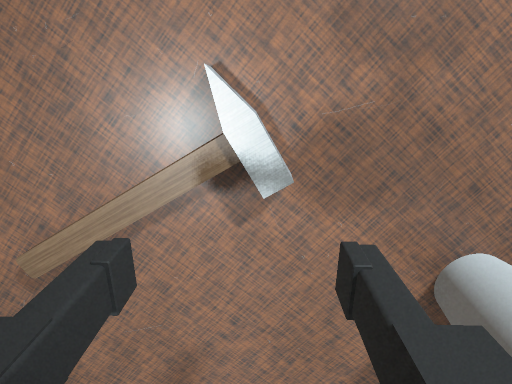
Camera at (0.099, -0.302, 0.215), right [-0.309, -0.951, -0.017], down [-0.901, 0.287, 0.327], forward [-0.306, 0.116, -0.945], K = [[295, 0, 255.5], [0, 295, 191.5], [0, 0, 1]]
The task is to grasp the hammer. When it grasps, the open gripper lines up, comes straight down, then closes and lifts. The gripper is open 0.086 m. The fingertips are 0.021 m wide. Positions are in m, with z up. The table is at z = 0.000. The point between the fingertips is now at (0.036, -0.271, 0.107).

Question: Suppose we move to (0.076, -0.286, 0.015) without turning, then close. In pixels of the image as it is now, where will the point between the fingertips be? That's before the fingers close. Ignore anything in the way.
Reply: (248, 132)

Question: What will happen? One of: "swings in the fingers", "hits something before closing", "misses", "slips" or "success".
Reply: success

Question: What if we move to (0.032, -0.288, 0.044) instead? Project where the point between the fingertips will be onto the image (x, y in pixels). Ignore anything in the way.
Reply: (271, 206)

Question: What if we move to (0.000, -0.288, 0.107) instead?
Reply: (297, 321)
